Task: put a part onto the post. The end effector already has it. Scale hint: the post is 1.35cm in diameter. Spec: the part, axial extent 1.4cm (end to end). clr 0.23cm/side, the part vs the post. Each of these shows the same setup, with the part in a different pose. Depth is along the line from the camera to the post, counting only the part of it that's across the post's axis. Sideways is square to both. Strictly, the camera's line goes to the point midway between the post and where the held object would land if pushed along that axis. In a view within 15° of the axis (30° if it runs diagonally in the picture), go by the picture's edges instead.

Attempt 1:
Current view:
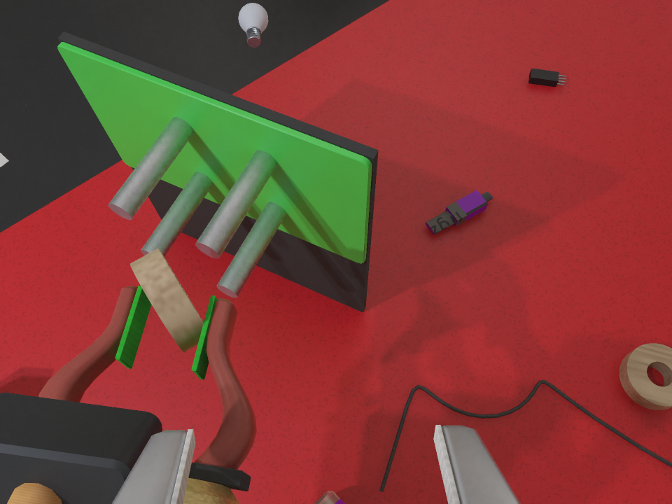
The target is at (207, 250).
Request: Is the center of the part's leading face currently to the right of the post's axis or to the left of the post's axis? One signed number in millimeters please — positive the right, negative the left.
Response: 1.7
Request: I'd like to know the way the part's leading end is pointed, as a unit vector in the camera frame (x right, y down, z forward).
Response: [0.83, -0.50, 0.23]

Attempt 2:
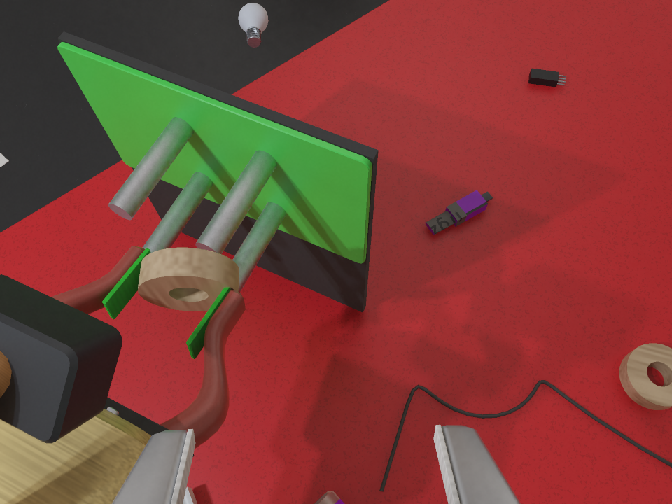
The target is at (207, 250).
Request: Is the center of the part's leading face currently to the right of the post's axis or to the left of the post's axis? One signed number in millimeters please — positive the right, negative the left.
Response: -2.1
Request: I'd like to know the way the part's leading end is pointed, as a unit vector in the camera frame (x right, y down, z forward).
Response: [-0.02, -0.91, 0.42]

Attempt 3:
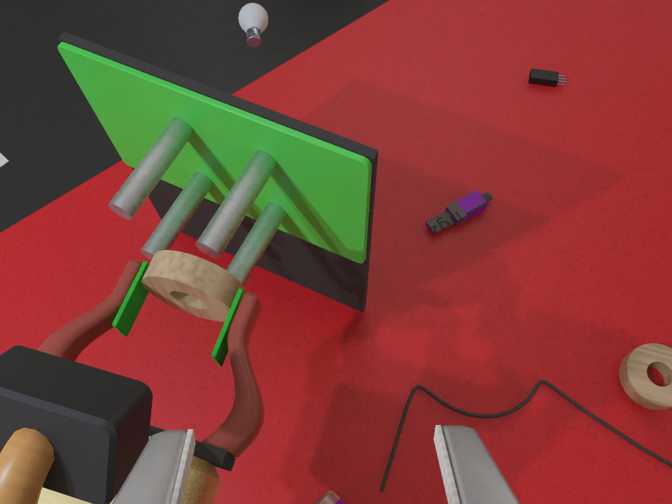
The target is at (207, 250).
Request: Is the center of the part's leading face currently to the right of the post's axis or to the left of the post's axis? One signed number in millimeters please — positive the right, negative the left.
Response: 3.0
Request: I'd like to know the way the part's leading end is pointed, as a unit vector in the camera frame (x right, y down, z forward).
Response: [0.30, -0.86, 0.41]

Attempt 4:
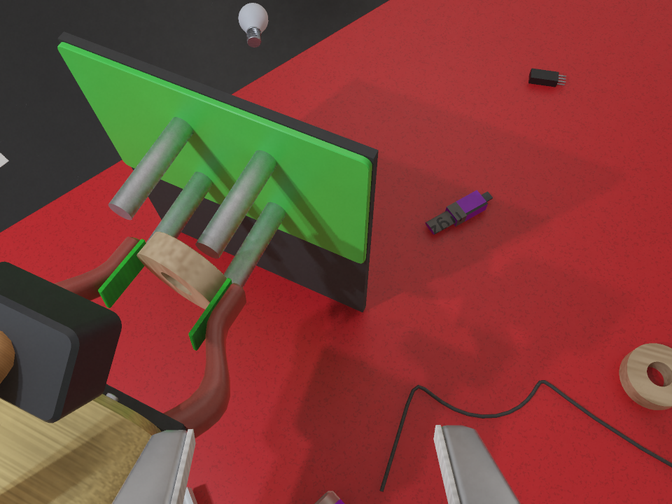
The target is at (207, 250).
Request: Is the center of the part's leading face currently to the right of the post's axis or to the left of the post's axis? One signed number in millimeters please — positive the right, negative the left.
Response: -2.7
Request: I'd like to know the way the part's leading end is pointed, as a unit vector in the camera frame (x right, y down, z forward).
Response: [0.54, -0.78, 0.33]

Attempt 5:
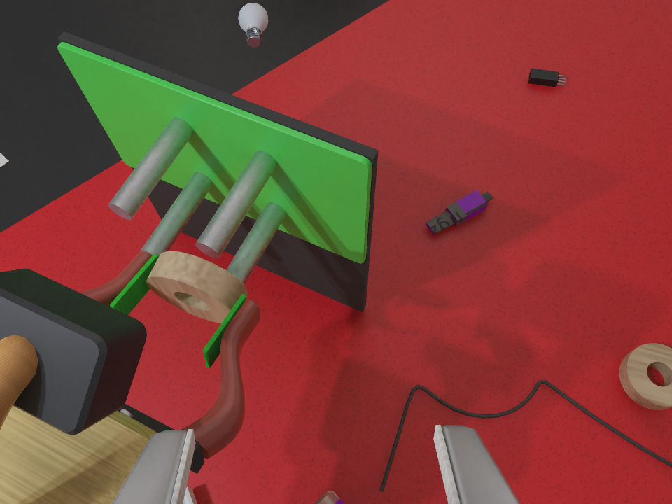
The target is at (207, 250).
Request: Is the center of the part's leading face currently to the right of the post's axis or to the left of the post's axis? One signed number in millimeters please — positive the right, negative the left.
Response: 5.3
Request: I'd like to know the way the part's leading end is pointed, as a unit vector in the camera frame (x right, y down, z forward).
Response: [0.33, -0.85, 0.42]

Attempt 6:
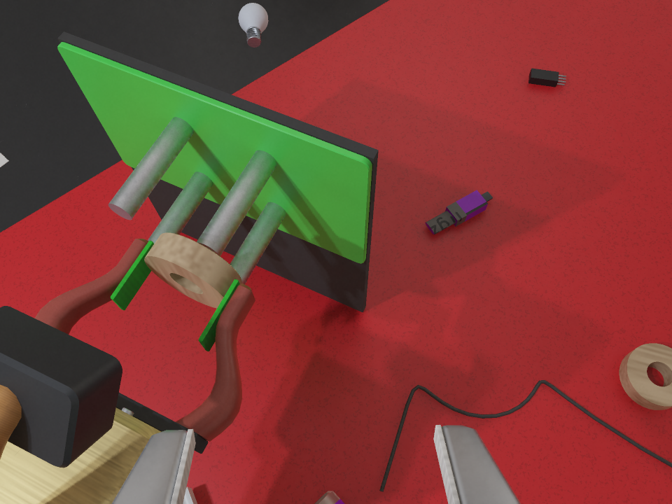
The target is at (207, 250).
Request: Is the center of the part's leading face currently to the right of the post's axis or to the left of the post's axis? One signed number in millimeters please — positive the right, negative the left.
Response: 0.0
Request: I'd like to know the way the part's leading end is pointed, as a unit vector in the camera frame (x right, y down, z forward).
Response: [0.44, -0.81, 0.38]

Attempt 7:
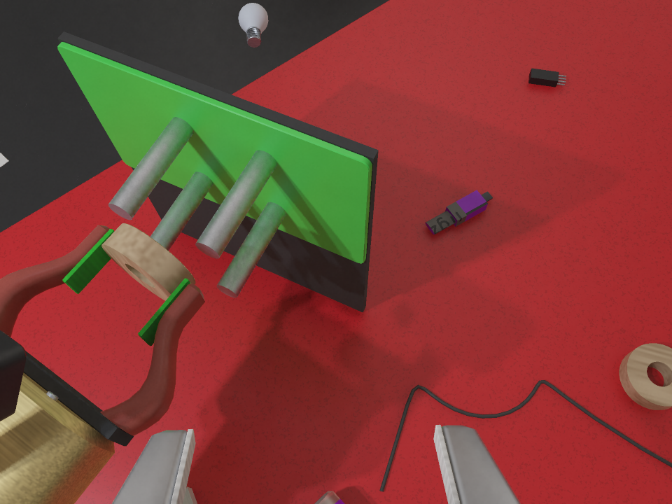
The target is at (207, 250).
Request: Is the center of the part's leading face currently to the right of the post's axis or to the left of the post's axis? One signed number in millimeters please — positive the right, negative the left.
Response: -18.5
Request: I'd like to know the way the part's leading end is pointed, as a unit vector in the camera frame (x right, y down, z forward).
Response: [0.56, -0.75, 0.35]

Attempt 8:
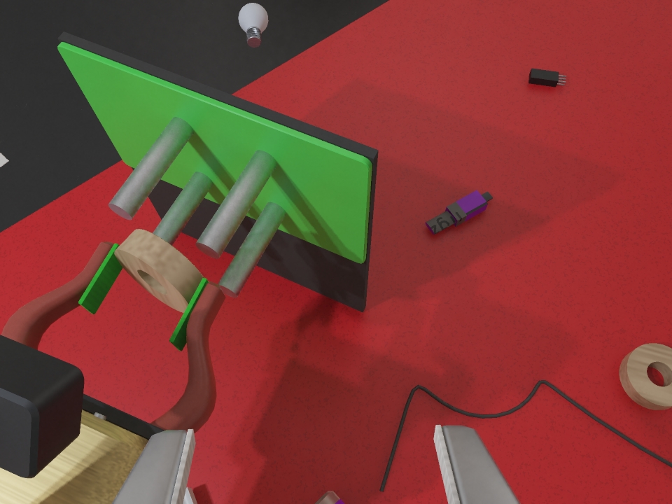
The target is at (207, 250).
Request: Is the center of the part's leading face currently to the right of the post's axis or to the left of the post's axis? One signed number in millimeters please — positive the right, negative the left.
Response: -11.8
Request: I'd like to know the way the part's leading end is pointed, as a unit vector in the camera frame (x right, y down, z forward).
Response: [0.54, -0.73, 0.42]
